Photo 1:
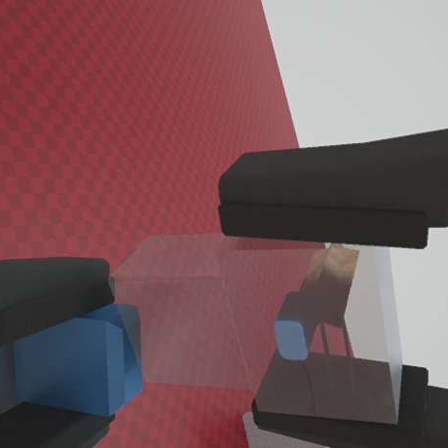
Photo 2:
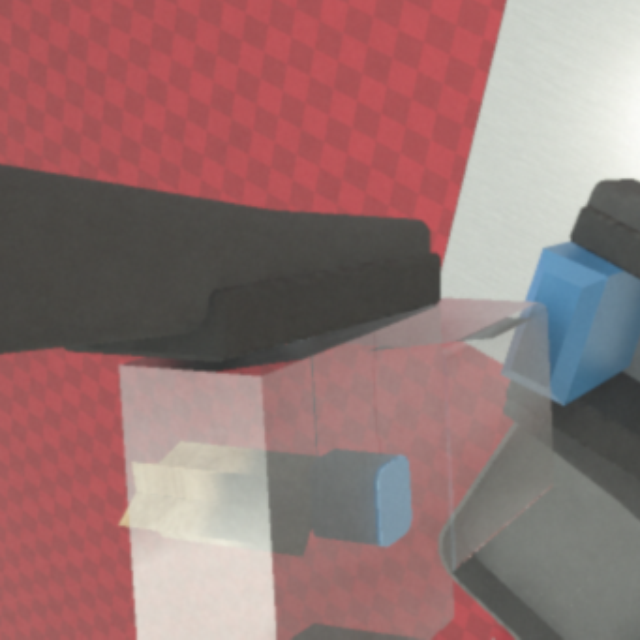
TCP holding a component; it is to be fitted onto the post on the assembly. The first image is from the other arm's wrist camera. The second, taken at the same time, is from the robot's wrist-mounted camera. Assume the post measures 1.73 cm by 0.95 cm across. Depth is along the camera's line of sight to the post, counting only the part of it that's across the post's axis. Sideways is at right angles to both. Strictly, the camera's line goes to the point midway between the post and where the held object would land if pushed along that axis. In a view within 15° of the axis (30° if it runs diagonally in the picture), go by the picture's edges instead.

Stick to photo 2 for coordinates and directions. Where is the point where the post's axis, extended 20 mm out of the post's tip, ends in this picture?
(455, 367)

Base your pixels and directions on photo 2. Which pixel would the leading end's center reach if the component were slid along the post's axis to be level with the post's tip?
(502, 388)

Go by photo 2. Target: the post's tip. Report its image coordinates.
(545, 329)

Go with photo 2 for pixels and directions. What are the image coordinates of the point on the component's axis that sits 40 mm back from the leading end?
(243, 542)

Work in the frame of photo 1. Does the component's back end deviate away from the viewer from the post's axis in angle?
No

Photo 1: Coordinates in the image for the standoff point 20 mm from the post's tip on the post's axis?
(233, 373)

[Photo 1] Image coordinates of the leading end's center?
(147, 306)

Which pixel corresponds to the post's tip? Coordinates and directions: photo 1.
(132, 360)

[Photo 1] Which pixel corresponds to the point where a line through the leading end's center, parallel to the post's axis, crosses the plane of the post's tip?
(140, 305)

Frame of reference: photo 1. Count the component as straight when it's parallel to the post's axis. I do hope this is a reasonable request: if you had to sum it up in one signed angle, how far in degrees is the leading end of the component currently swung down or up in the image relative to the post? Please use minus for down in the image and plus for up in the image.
-3°

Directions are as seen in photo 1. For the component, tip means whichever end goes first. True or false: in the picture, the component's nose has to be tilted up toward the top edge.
True

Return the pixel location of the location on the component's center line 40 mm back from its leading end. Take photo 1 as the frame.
(362, 311)

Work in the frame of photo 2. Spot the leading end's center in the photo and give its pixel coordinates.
(496, 391)

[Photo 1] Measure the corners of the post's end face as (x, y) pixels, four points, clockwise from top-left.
(122, 329), (140, 319), (142, 388), (125, 402)

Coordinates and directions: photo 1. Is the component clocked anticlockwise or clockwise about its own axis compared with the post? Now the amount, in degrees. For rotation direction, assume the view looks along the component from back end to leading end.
Anticlockwise, 21°

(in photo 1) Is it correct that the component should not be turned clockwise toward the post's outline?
No
